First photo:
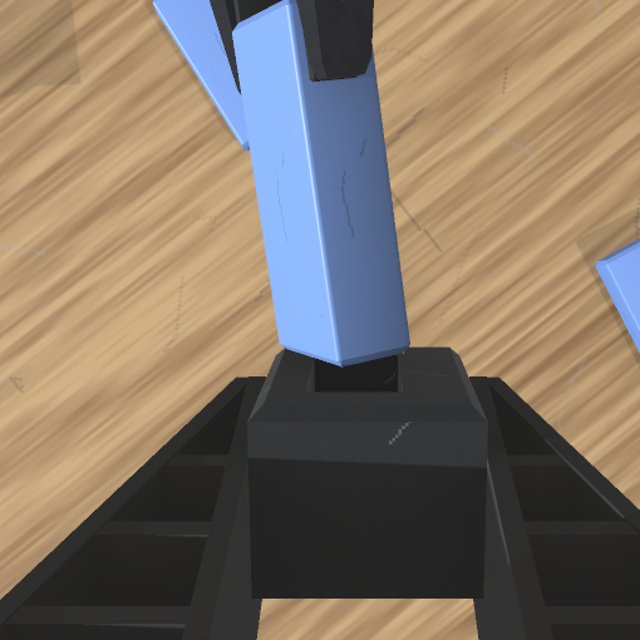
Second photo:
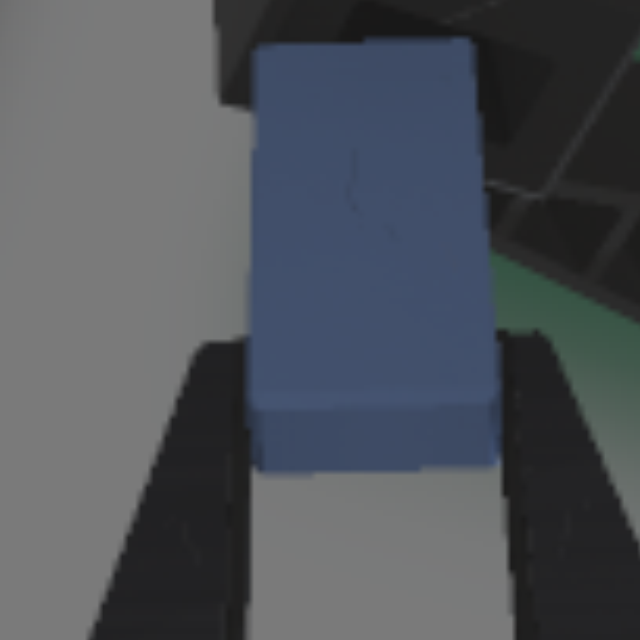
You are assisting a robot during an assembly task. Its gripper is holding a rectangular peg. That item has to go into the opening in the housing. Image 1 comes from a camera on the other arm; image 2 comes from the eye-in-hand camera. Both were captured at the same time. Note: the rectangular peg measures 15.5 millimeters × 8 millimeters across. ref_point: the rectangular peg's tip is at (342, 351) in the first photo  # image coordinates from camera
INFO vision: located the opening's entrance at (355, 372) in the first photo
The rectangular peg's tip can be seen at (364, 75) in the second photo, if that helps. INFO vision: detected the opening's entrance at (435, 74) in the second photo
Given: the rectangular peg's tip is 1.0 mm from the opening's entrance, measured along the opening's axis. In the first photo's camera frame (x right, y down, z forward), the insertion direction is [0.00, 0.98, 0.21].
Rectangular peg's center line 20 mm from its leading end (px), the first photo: (314, 152)
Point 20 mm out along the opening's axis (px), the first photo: (354, 161)
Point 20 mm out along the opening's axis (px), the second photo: (467, 249)
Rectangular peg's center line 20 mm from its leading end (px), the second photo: (370, 278)
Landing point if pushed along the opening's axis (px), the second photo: (363, 67)
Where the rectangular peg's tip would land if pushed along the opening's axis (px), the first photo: (342, 360)
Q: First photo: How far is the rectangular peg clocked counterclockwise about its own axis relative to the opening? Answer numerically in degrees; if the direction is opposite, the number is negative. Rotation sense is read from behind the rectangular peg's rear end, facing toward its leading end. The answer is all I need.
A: 26
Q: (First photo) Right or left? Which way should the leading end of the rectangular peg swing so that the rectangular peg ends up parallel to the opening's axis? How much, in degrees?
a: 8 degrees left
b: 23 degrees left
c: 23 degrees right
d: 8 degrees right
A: a
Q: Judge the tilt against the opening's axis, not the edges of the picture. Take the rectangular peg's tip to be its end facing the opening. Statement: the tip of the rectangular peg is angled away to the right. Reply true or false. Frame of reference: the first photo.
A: true
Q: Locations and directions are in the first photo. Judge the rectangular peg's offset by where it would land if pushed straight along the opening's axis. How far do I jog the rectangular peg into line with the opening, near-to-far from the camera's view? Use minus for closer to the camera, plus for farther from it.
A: -5.2 mm
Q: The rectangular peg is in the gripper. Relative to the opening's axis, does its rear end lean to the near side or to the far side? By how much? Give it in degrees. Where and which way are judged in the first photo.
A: 1 degree to the far side
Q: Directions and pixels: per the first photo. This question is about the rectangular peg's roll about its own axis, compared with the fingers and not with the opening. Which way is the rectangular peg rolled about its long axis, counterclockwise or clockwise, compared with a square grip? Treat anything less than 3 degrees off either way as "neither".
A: neither
